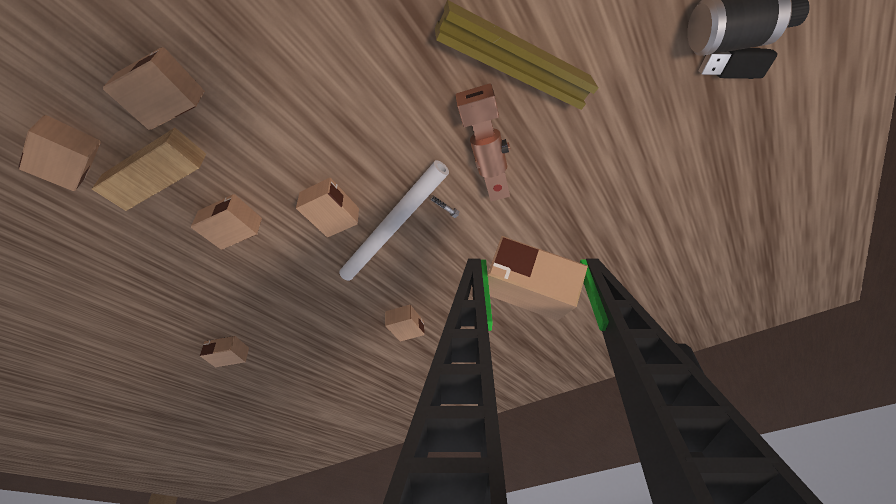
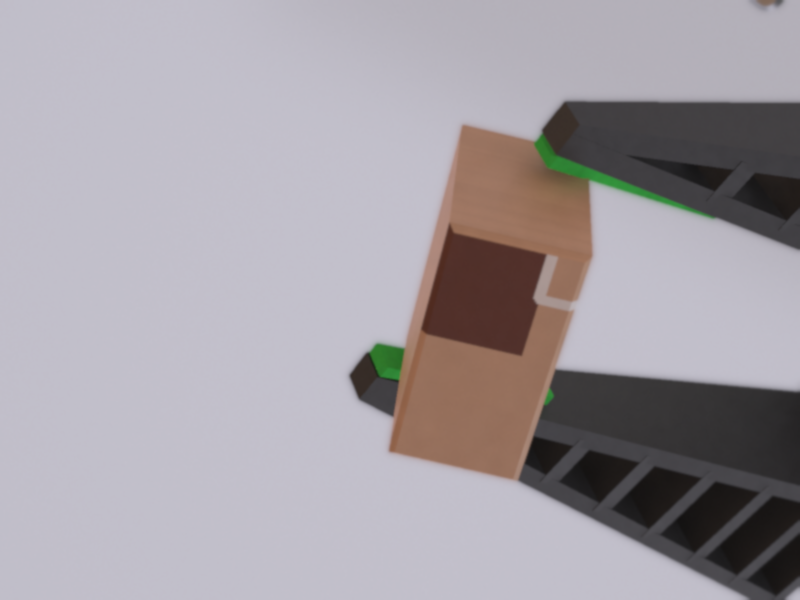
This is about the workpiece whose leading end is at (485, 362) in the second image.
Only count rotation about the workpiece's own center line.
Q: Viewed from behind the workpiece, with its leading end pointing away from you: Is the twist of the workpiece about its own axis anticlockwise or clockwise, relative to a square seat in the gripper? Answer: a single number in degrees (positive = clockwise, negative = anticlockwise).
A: 20
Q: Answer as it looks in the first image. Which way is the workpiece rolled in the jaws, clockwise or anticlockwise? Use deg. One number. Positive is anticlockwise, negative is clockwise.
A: -20
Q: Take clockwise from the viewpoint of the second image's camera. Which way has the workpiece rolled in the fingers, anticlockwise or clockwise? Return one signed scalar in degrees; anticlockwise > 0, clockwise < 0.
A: 20
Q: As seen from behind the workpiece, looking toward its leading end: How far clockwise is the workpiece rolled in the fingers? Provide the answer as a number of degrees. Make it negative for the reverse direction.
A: 20
